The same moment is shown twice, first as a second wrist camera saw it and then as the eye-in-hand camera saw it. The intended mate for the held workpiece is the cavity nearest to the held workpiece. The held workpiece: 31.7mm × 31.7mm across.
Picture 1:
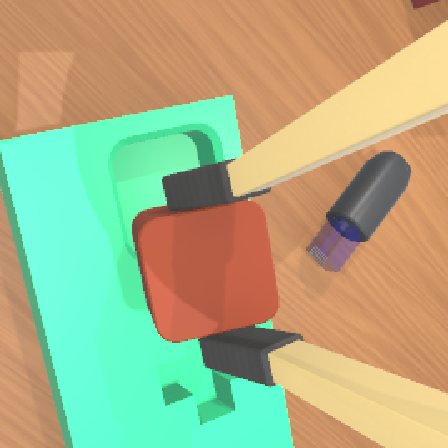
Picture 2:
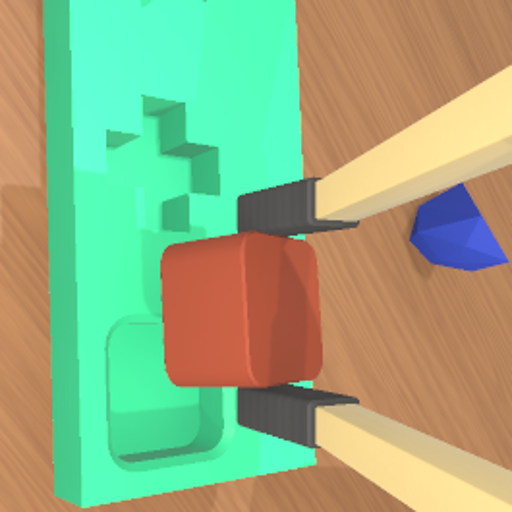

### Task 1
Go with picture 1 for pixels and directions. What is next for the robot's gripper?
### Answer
Swing the held workpiece's back end 7° toward the top of the picture and 16° to the far side, pivoting on its leading end. Shift the held workpiece 17.4 mm toward the top of the picture and 3.3 mm to the near side. Then push it straight in.
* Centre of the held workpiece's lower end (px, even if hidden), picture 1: [194, 256]
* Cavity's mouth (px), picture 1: [174, 192]
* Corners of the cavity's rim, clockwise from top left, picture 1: [110, 147], [212, 126], [231, 233], [134, 261]
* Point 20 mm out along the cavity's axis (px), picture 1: [207, 192]
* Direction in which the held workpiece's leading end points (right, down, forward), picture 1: [-0.07, -0.18, 0.98]
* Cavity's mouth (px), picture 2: [173, 389]
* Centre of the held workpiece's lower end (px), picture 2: [204, 315]
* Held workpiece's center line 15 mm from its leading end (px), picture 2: [259, 311]
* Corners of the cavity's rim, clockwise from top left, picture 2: [111, 323], [224, 320], [229, 449], [115, 467]
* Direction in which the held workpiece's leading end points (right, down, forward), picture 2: [-0.77, 0.08, 0.63]
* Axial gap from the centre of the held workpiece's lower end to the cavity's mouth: 10.4 mm
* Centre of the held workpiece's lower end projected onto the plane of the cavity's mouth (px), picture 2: [179, 317]
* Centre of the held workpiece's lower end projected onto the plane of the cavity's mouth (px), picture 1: [177, 252]
